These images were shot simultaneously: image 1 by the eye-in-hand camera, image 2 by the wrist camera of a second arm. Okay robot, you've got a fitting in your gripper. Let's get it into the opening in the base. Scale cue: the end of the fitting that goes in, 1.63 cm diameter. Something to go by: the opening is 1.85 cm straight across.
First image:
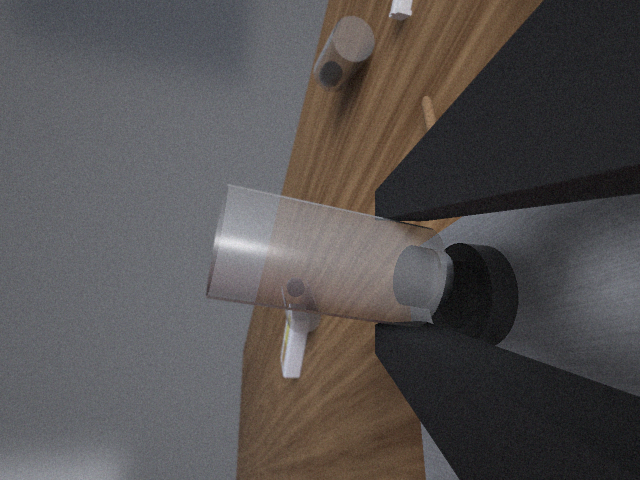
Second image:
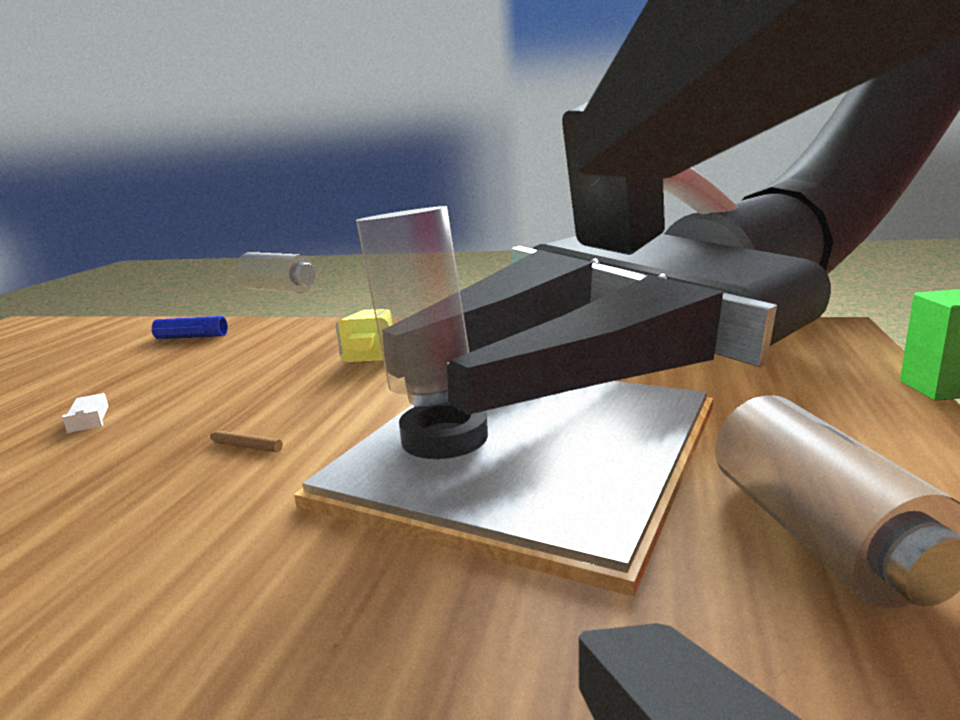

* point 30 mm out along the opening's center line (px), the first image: (353, 287)
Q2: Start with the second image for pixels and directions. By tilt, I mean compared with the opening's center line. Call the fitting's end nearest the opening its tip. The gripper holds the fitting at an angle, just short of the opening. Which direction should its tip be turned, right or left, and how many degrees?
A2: Left, 4 degrees
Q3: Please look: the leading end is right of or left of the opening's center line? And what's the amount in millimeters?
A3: left, 2.2 mm
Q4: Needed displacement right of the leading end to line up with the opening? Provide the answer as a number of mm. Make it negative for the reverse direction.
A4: 2.2
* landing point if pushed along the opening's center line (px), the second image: (435, 414)
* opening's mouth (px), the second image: (442, 417)
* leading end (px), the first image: (438, 280)
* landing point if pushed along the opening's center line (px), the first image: (456, 281)
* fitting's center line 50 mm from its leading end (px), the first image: (256, 247)
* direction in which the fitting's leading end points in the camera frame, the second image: [0.14, 0.95, 0.27]
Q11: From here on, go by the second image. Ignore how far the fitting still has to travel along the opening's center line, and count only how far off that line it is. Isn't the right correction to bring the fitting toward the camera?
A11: Yes
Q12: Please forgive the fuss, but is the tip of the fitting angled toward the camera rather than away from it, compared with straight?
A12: Yes
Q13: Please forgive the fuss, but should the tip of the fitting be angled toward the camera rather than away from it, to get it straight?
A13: No
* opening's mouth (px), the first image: (455, 294)
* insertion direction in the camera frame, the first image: [0.97, 0.09, 0.24]
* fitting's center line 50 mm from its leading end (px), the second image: (407, 244)
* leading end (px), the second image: (433, 398)
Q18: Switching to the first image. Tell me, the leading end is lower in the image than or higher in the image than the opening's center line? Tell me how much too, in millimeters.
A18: higher, 3.4 mm
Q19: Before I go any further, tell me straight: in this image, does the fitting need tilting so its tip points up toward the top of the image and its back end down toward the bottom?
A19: Yes
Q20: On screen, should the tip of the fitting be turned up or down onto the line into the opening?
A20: up
